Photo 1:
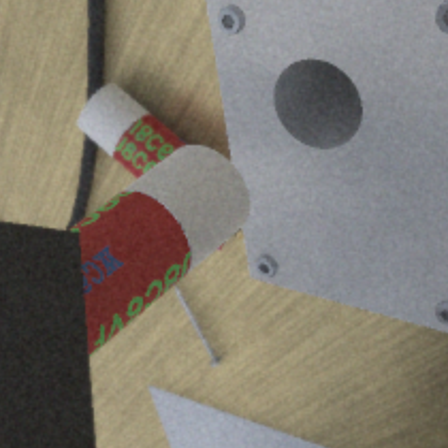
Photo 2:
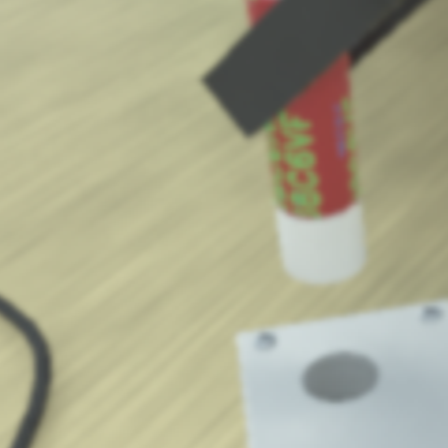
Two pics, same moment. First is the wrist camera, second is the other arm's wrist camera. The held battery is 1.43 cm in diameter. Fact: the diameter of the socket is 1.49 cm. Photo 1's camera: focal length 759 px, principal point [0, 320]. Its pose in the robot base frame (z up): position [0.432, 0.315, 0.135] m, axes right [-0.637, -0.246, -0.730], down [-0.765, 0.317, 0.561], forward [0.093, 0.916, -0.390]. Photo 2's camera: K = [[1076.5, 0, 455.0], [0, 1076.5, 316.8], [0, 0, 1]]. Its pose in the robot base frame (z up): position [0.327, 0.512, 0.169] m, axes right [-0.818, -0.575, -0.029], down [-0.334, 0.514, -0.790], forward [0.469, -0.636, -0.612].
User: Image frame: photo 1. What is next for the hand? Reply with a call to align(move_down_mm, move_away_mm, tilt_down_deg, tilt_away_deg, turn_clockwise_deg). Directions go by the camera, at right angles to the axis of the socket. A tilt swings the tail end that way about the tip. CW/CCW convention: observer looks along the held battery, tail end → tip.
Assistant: align(0.2, -0.1, 0, 0, 0)
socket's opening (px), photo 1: [316, 105]
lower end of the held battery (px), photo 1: [208, 189]
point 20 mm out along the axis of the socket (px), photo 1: [237, 167]
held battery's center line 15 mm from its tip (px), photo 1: [138, 244]
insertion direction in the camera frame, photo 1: [0.73, -0.56, 0.39]
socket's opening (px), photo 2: [340, 376]
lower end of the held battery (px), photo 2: [325, 261]
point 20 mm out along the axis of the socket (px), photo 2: [329, 291]
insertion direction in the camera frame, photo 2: [0.03, 0.79, 0.61]
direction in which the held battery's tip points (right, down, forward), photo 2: [0.02, 0.79, 0.61]
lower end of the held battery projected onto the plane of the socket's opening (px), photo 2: [339, 376]
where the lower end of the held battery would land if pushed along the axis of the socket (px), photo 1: [315, 104]
